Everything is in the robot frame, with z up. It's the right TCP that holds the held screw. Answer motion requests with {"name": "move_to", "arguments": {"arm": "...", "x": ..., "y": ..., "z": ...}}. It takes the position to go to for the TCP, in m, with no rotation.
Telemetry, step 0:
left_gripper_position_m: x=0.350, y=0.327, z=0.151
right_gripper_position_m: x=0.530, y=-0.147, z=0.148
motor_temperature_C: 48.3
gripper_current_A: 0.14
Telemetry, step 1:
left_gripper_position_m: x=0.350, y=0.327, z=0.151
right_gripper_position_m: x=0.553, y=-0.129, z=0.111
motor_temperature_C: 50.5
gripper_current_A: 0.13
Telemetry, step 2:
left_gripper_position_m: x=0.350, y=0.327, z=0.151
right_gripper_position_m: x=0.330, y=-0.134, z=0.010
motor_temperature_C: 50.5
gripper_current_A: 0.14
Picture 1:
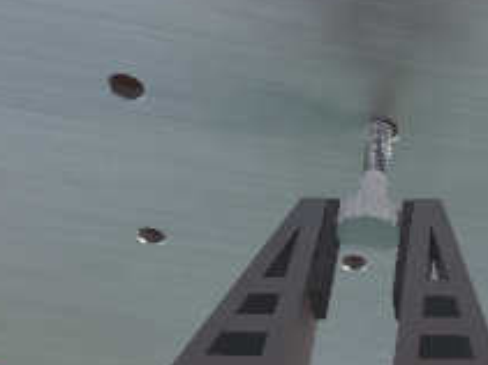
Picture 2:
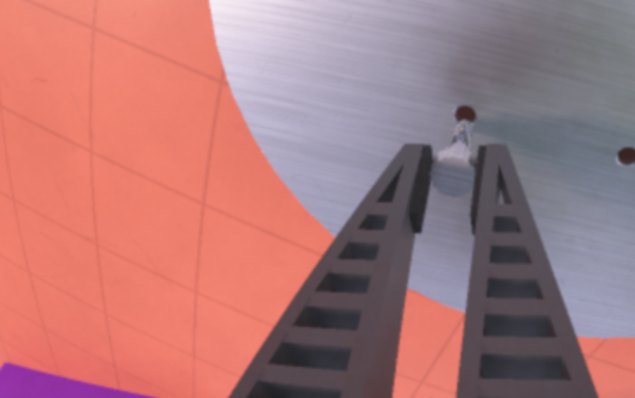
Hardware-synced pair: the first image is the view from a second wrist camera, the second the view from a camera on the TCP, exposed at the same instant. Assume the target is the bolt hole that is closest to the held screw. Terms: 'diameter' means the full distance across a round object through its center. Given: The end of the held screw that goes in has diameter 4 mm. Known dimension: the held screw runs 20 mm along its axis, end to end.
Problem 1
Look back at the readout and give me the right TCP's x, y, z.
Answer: x=0.330, y=-0.134, z=0.010
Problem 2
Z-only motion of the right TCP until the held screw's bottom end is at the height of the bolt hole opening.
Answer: {"name": "move_to", "arguments": {"arm": "right", "x": 0.330, "y": -0.134, "z": 0.008}}
